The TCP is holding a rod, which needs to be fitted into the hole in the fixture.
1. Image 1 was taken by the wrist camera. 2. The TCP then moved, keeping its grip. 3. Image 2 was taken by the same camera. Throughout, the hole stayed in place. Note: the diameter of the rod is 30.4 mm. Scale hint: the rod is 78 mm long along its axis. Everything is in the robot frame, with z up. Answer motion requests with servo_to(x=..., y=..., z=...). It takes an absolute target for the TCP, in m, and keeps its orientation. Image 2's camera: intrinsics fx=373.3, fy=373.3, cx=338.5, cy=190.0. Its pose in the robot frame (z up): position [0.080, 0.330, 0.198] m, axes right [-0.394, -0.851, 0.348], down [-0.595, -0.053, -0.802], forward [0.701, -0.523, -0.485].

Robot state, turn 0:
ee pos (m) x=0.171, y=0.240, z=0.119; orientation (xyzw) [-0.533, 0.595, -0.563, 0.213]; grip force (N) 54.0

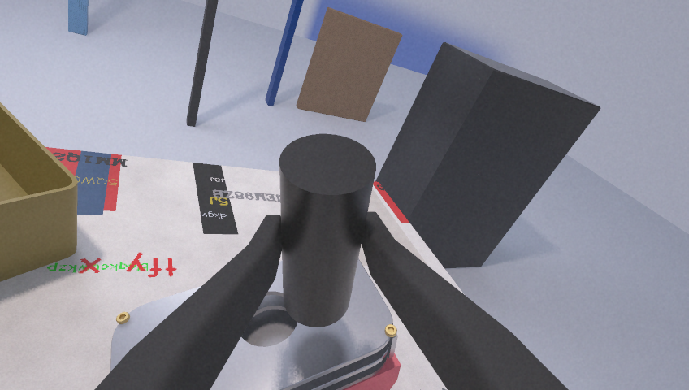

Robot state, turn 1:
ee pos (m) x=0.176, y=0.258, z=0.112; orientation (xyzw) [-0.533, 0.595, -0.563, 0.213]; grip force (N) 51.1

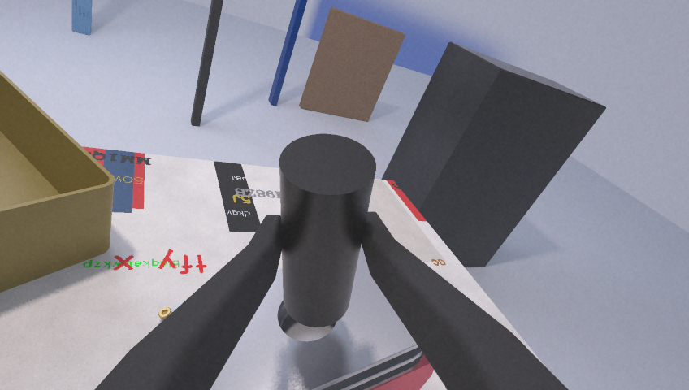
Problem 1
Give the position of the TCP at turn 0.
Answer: x=0.171, y=0.240, z=0.119
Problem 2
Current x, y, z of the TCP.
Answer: x=0.176, y=0.258, z=0.112
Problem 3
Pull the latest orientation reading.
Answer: [-0.533, 0.595, -0.563, 0.213]
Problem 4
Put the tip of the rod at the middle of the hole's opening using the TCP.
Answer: servo_to(x=0.187, y=0.249, z=0.085)
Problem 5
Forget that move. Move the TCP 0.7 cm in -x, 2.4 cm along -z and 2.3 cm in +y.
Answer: servo_to(x=0.169, y=0.281, z=0.088)
